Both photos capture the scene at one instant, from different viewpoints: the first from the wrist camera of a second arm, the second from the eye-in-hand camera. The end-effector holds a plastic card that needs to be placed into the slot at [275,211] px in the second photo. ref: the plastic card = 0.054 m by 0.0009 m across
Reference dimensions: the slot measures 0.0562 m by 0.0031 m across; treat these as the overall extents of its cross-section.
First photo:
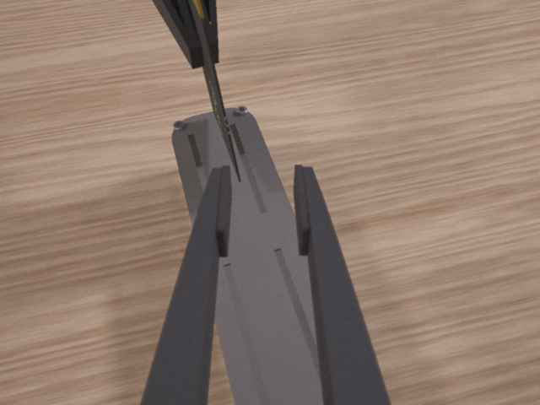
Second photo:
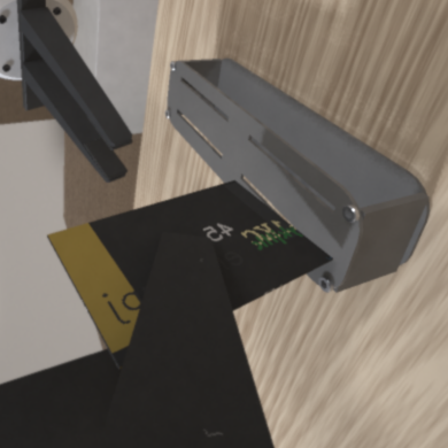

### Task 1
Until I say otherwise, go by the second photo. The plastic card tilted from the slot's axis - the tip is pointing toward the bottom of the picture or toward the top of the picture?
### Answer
Up
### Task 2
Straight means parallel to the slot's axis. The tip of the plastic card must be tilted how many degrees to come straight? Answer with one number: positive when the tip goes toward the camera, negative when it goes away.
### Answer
+8°
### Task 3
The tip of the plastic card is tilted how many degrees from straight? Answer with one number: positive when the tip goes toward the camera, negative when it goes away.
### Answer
-8°
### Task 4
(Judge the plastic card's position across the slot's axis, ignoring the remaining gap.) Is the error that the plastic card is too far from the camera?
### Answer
No
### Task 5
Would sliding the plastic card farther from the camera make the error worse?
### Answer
No
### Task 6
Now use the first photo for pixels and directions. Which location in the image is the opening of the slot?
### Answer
(246, 165)
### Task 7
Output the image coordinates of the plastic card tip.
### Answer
(226, 144)
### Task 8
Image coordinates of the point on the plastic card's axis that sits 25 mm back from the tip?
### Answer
(215, 99)
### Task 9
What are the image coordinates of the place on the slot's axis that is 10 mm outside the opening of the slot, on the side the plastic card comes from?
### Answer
(245, 151)
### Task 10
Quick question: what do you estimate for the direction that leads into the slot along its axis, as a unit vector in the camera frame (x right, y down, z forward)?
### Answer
[0.03, 0.54, 0.84]
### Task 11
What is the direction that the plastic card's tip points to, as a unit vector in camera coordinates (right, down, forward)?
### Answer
[0.10, 0.65, 0.75]
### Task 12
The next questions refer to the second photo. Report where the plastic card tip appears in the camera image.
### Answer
(278, 215)
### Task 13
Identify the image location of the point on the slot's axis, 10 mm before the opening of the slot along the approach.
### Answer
(256, 215)
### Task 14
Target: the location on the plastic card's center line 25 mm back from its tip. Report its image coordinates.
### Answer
(232, 233)
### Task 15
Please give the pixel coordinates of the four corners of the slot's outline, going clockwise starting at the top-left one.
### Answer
(241, 173), (320, 253), (318, 259), (240, 178)
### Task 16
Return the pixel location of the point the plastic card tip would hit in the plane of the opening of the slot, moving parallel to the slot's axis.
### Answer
(292, 212)
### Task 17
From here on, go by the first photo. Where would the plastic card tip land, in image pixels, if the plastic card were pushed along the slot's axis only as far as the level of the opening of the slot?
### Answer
(227, 154)
